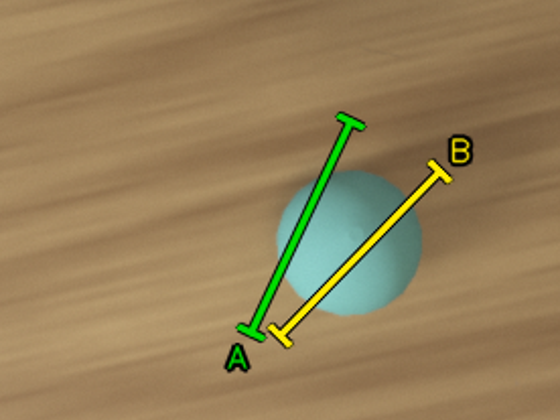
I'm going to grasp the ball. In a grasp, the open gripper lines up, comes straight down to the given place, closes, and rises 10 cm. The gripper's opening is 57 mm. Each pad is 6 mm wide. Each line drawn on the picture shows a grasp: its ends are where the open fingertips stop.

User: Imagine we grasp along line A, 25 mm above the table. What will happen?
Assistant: It slips out as the fingers close.
